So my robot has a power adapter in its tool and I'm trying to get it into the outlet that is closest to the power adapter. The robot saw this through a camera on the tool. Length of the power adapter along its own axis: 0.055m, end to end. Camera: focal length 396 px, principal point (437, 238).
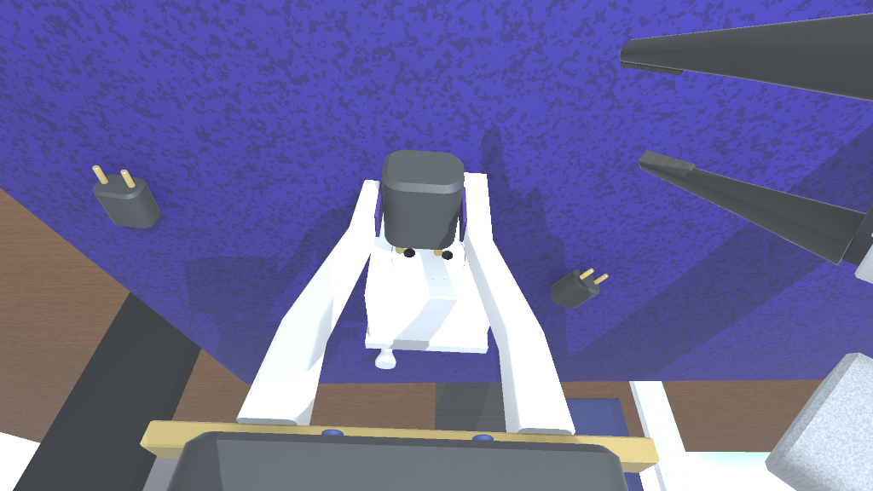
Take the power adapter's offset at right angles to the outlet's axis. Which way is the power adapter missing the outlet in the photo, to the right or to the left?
It's missing it to the left.
